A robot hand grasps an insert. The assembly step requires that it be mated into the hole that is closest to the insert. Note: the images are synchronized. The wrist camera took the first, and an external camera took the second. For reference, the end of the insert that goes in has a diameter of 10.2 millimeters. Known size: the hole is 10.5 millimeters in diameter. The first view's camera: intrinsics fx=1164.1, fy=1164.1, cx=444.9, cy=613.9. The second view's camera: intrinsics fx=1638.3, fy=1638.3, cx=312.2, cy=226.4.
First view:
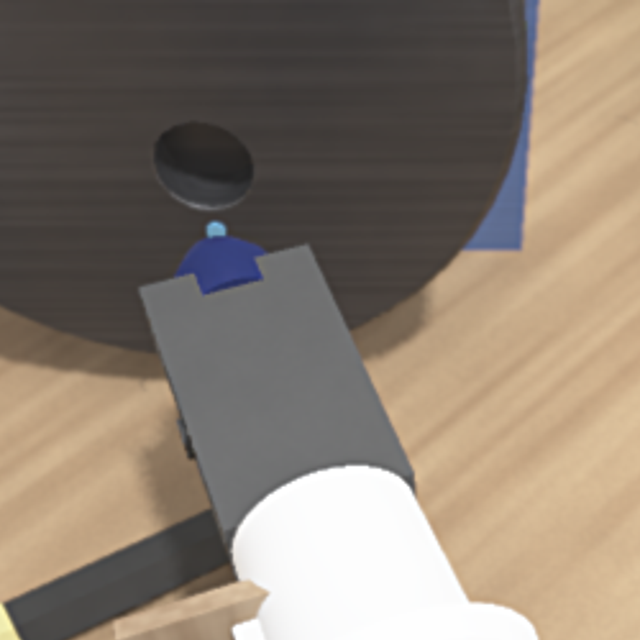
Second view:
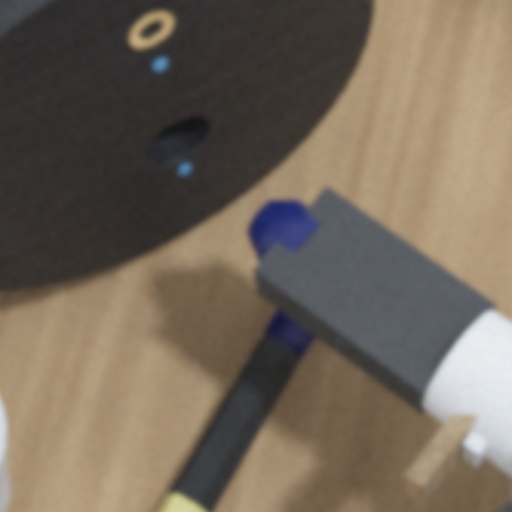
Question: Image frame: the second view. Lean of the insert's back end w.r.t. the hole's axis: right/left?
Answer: Right
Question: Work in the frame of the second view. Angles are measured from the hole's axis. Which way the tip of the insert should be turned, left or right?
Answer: It should be turned to the right.
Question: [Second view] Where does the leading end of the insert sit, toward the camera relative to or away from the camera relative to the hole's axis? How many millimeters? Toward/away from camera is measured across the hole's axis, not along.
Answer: 2.3 mm toward
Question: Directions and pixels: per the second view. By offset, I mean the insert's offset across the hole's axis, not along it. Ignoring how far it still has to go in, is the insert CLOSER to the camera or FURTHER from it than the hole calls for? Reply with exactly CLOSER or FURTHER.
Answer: CLOSER
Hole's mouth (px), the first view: (203, 167)
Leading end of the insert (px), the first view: (216, 262)
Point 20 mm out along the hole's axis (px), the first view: (181, 300)
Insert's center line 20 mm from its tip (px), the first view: (276, 411)
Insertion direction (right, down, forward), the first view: [0.00, -0.85, 0.53]
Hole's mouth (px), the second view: (178, 142)
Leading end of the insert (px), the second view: (261, 217)
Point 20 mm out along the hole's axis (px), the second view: (245, 250)
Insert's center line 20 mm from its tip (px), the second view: (376, 300)
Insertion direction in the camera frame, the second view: [-0.50, -0.77, 0.39]
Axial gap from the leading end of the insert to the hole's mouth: 18.1 mm
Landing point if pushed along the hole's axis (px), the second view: (198, 119)
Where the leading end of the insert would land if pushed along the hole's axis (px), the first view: (234, 142)
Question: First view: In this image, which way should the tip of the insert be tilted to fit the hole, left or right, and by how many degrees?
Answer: Right, 20 degrees
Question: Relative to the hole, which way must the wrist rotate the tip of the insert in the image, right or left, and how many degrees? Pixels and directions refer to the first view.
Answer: Right, 20 degrees
